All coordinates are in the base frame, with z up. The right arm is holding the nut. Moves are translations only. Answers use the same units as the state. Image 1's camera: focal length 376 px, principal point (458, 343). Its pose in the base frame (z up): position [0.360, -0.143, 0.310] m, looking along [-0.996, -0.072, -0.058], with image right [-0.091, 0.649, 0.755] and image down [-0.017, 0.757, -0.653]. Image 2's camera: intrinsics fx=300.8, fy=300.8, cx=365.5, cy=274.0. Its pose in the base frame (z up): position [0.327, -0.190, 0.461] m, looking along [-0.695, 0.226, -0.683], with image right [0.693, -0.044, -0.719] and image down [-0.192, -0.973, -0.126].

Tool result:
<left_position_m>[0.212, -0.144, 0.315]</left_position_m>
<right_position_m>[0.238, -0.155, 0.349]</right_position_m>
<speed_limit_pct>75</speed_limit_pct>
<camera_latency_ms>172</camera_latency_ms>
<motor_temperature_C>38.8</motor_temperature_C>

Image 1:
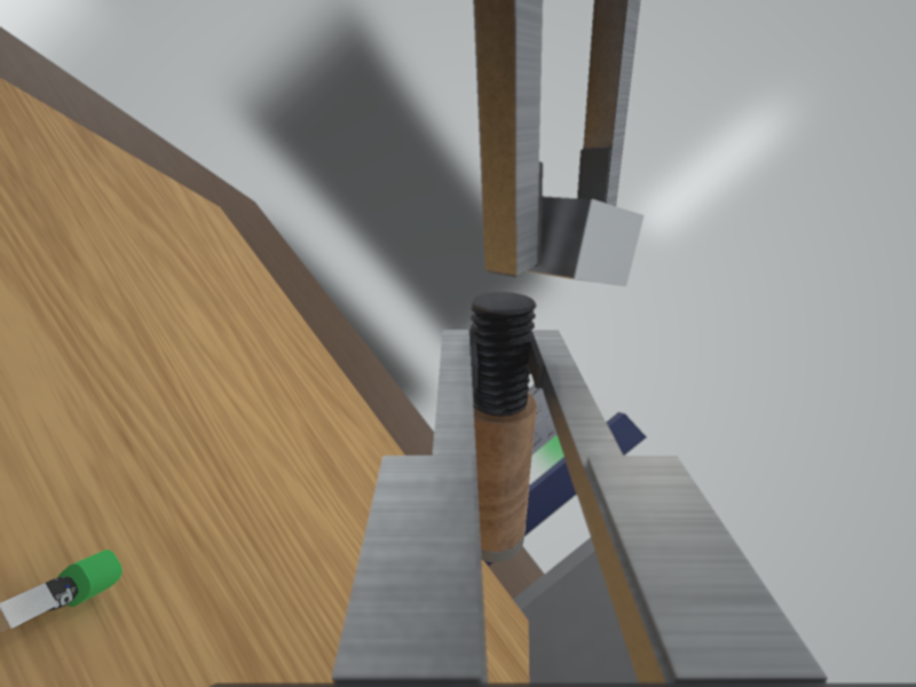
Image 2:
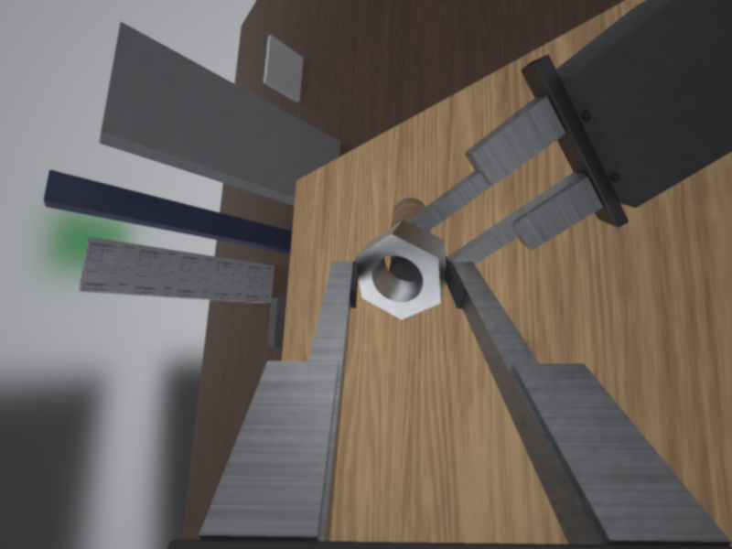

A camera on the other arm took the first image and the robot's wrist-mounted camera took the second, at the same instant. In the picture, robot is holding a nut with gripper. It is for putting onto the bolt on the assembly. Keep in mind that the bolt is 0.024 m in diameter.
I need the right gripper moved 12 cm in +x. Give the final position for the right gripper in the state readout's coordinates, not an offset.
[0.358, -0.155, 0.349]
